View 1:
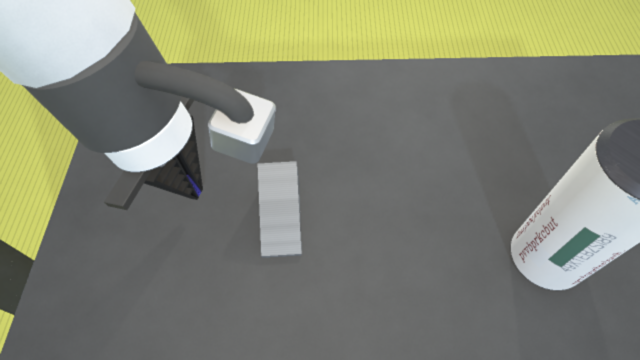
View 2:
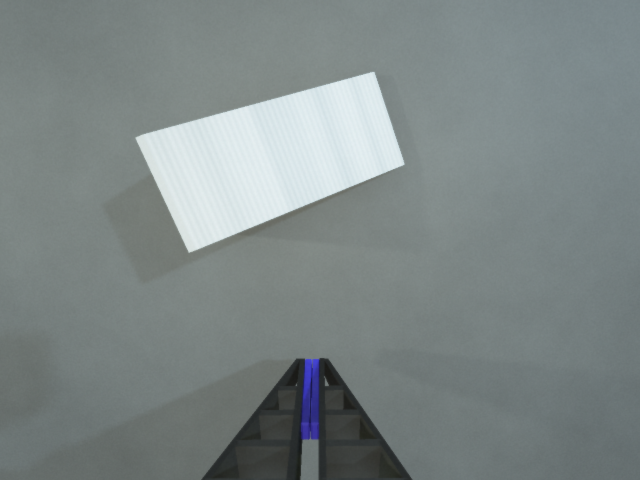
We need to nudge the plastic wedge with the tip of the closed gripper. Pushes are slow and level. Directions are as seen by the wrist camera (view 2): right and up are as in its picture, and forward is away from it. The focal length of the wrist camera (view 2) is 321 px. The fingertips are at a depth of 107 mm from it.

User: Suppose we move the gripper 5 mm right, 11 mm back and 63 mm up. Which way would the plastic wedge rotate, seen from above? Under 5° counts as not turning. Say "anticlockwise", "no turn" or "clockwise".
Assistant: anticlockwise

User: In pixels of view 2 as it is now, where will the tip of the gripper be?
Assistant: (328, 170)

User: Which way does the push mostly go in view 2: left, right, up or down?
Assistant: up
